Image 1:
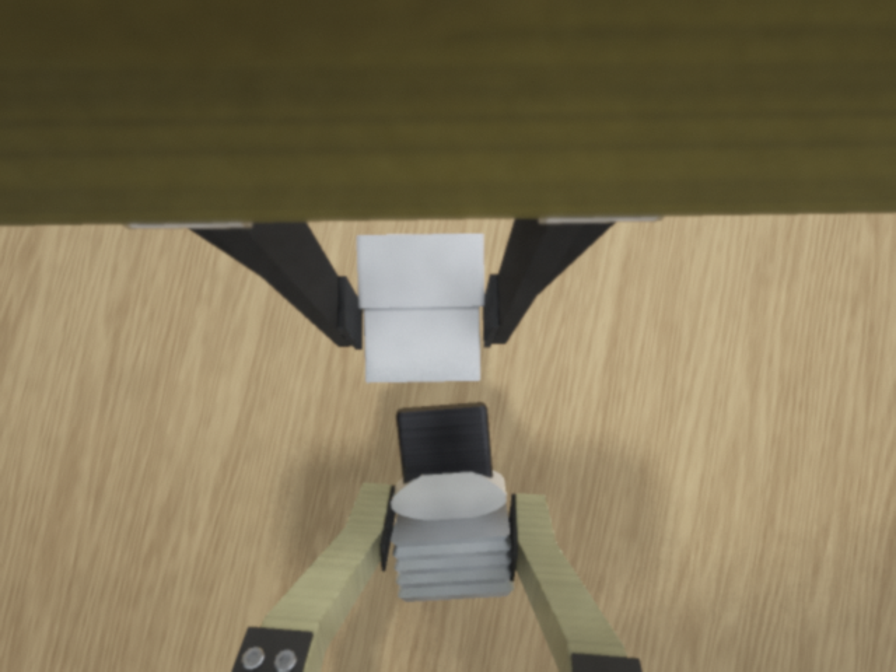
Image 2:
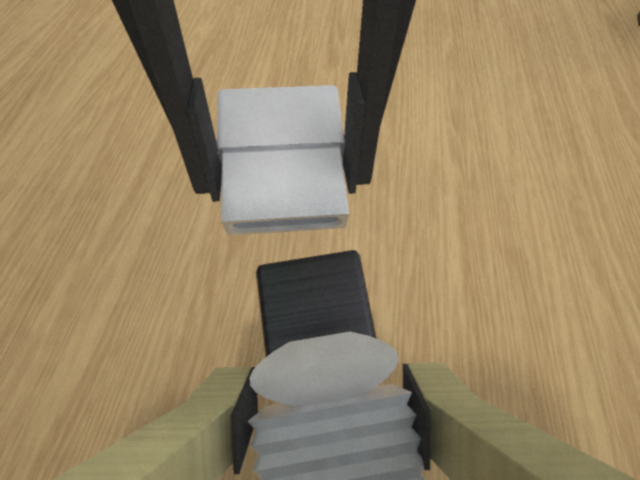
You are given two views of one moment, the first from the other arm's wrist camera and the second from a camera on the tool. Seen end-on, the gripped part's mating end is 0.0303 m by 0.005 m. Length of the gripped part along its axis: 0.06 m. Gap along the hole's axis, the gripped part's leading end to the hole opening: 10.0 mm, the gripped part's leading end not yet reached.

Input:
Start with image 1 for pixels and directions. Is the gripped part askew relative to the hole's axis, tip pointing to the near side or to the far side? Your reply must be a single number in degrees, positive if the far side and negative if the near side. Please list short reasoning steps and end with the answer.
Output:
Tip at (440, 407)
50 mm back along its center line: (454, 547)
If it were straight, that would be at (443, 553)
The difference has a component of 5.5 px to the far side
At about 1.45 px/mm, that's 5.5 / 1.45 = 3.8 mm
Its tail end leans asin(3.8 / 50) = 4° that way, so its tip points to the near side
Final answer: -4
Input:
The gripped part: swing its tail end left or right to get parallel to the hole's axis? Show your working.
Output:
Tip at (440, 407)
50 mm back along its center line: (454, 547)
If it were straight, that would be at (443, 553)
The difference has a component of 11.6 px right
At about 2.96 px/mm, that's 11.6 / 2.96 = 3.9 mm
Its tail end leans asin(3.9 / 50) = 4° that way, so its tip points left
Final answer: Left
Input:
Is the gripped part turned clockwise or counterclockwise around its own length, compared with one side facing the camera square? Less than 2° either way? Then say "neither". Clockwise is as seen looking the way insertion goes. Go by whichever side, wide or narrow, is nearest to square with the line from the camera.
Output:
Counterclockwise
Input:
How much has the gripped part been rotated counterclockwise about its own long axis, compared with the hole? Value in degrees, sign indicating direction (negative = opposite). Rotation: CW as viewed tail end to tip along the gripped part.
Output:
+3
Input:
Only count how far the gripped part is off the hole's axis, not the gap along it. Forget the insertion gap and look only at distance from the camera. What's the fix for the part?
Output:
Move it toward the camera.
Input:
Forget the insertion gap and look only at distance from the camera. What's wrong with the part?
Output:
Too far from the camera.
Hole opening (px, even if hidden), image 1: (423, 378)
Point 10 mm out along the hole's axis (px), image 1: (424, 409)
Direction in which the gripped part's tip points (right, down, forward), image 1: [-0.09, -0.98, -0.18]
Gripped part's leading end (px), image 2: (307, 259)
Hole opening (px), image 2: (286, 225)
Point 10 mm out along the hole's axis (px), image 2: (288, 257)
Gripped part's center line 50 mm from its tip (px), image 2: (337, 451)
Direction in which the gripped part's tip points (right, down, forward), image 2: [-0.16, -0.94, 0.29]
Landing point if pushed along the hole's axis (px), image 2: (304, 227)
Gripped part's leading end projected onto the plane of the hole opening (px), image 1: (440, 376)
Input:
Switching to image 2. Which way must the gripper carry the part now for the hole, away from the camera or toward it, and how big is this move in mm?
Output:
Toward the camera, 2.6 mm.
